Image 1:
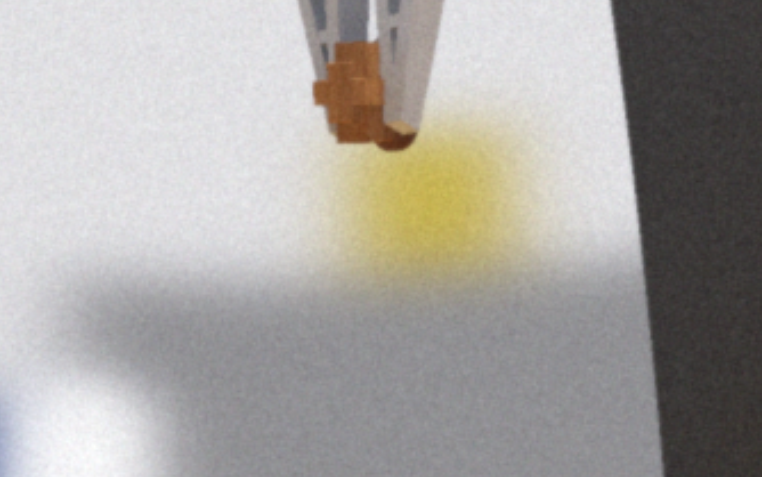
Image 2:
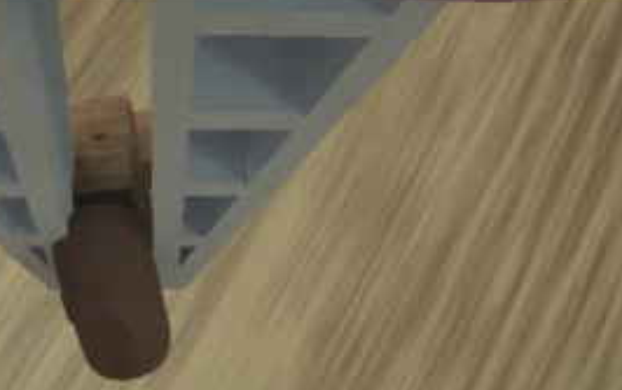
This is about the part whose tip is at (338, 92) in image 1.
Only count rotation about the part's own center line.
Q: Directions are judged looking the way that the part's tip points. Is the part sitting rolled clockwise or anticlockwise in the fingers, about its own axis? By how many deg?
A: 8° anticlockwise
